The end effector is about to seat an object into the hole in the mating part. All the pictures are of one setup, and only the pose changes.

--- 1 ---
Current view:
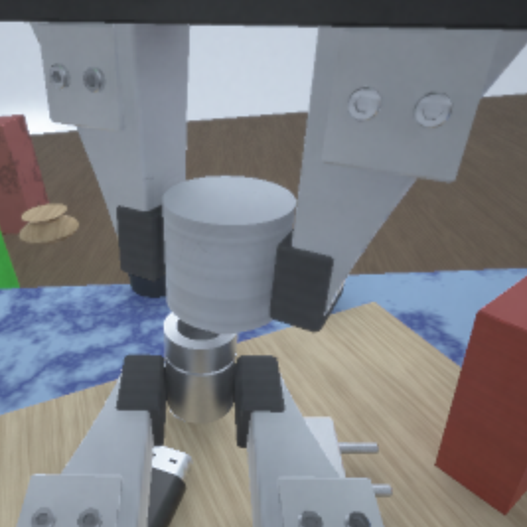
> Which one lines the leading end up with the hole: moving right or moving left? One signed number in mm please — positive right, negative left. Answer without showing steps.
-5
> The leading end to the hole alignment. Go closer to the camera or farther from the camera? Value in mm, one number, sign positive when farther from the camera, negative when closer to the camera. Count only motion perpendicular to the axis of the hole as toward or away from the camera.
4
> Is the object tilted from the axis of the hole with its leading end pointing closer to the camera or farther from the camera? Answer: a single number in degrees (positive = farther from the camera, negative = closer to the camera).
0
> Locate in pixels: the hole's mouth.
(200, 324)
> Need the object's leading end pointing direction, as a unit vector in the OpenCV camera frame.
[0.00, 0.86, 0.52]

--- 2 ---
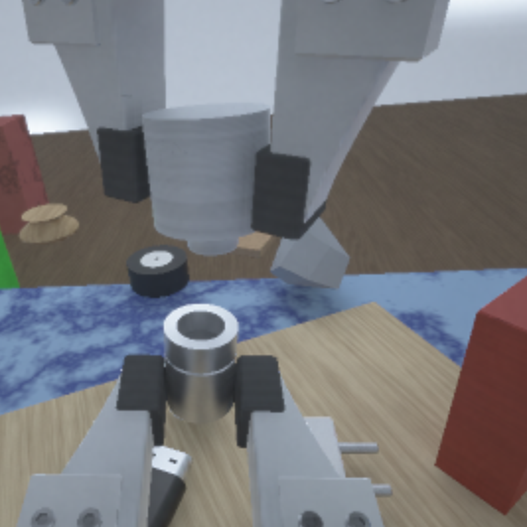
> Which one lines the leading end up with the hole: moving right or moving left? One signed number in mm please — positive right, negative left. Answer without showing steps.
-3
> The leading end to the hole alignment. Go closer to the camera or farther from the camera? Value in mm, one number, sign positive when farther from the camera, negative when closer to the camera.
-5
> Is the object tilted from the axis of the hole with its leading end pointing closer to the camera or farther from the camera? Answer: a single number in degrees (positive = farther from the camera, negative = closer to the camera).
-5
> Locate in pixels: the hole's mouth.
(200, 324)
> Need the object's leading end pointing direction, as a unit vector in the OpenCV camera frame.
[0.07, 0.89, 0.44]

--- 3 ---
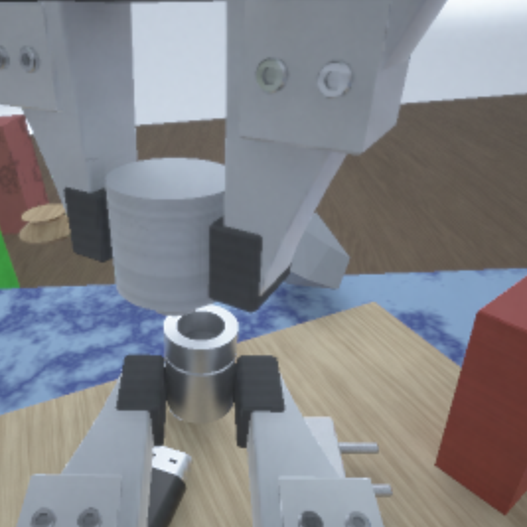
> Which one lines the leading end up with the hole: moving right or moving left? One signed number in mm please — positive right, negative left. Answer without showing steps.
6
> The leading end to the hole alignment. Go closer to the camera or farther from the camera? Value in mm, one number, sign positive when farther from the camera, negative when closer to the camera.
2
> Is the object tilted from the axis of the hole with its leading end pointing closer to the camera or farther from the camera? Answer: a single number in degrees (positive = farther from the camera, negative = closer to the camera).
-1
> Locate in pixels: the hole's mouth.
(200, 324)
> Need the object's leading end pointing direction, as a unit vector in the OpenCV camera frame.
[0.00, 0.86, 0.50]

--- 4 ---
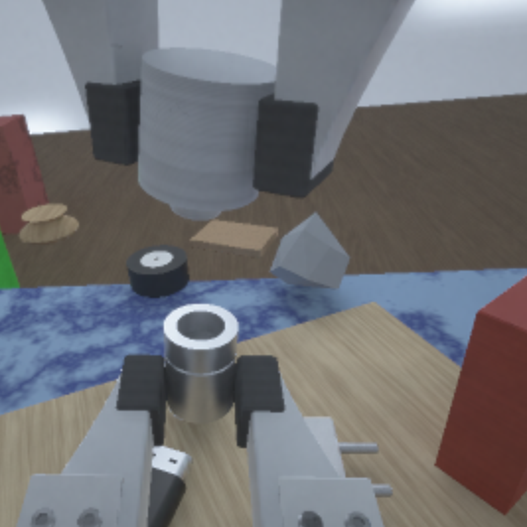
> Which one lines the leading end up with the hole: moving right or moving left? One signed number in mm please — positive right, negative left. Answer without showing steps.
1
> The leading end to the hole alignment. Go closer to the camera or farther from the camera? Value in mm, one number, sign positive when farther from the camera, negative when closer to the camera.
-5
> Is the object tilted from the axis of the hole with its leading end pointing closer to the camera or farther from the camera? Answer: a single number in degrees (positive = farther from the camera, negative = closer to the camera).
6
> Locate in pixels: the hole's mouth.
(200, 324)
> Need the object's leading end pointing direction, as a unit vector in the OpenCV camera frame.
[-0.11, 0.79, 0.60]
